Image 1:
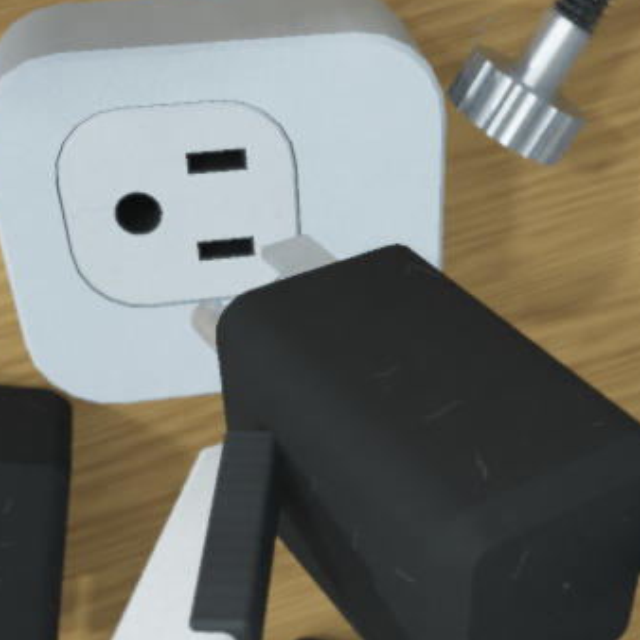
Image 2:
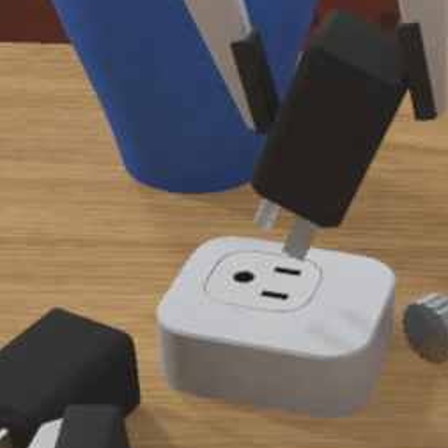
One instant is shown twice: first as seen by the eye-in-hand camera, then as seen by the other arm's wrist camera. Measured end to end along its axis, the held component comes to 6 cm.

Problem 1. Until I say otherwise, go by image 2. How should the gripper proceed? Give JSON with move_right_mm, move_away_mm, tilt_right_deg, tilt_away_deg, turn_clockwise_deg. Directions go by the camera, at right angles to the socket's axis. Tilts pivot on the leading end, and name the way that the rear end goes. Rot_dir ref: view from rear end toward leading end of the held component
{"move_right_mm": -5.1, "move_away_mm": 5.9, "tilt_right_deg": -20, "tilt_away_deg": 8, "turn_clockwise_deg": 0}

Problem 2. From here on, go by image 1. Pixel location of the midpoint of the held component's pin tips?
(249, 300)

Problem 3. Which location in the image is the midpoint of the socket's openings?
(183, 209)

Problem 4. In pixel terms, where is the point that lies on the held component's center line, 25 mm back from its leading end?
(355, 402)

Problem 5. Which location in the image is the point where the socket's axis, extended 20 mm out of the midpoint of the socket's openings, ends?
(192, 283)

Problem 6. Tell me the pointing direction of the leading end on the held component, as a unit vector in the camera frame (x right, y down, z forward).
[-0.54, -0.55, 0.63]

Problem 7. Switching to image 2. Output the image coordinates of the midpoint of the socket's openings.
(263, 280)

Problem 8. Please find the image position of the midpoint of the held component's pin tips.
(281, 234)

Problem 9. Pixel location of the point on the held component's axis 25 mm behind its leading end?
(315, 162)

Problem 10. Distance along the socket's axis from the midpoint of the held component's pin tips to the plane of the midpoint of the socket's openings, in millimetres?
18.3 mm

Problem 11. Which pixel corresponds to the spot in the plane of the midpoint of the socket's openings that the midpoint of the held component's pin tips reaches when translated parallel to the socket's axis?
(282, 291)

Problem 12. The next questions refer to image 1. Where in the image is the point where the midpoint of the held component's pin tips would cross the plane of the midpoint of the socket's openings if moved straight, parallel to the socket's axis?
(235, 233)

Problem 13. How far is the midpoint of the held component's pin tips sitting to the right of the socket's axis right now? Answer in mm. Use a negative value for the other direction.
6.5

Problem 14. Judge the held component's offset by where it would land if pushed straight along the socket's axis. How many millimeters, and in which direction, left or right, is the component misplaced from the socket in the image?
6.5 mm, right
